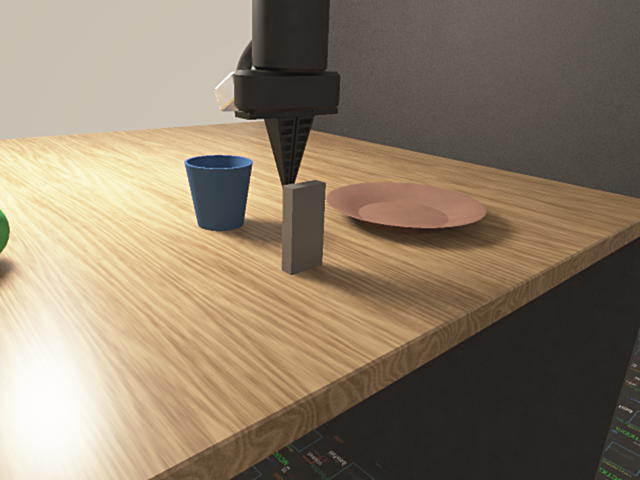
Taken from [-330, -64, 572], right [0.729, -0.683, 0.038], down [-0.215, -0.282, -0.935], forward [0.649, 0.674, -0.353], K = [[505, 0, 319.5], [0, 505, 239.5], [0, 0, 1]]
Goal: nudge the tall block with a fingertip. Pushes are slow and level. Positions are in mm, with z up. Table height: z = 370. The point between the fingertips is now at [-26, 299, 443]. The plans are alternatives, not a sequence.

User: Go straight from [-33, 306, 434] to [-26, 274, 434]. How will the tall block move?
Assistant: It starts to tip over.

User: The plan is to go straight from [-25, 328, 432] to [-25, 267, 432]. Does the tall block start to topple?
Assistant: Yes.
